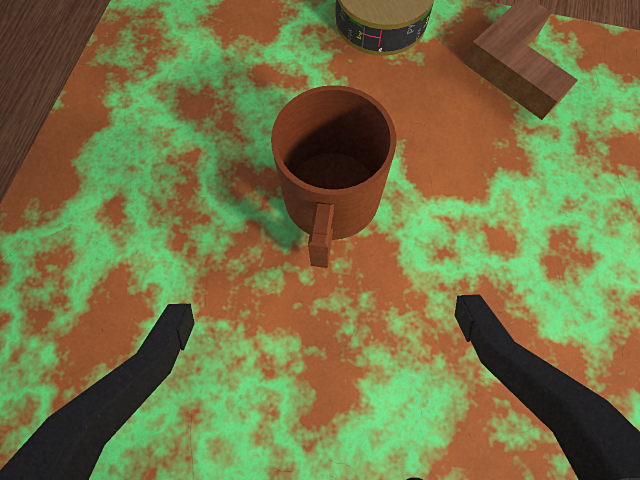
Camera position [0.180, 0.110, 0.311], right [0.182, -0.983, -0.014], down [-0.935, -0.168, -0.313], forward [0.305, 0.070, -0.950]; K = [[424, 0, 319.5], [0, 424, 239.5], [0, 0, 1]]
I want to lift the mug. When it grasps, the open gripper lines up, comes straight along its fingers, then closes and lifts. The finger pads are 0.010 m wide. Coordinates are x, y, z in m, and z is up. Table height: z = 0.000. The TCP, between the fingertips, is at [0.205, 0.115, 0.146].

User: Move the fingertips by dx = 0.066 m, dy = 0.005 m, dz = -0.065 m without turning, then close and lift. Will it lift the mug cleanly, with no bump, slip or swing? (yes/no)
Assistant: no
